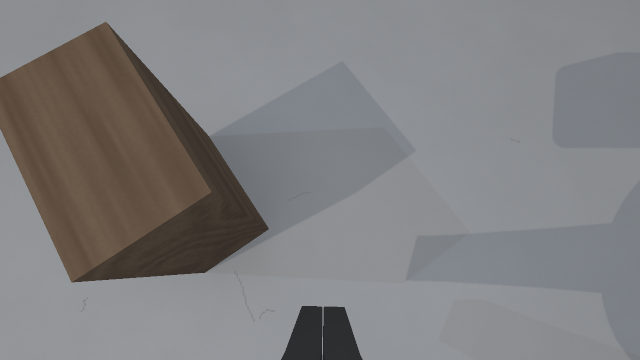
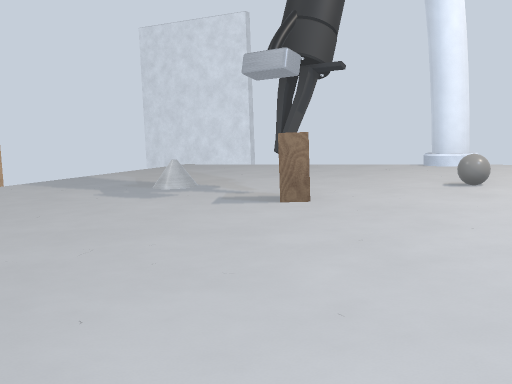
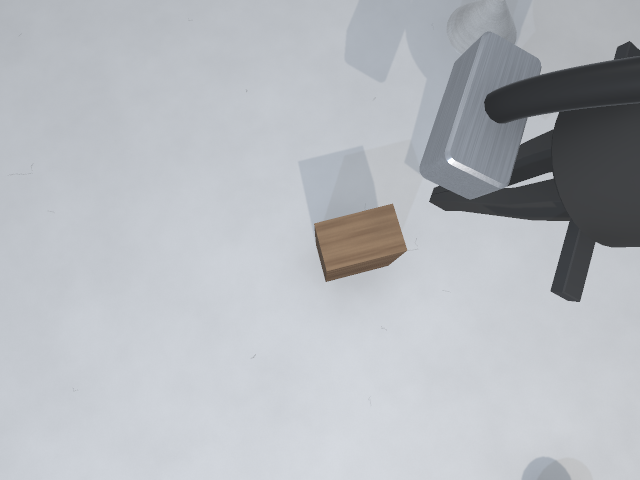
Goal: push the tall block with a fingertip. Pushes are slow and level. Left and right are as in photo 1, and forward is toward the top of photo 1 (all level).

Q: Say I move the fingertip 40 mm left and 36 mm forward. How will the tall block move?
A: It slides along with almost no turn.
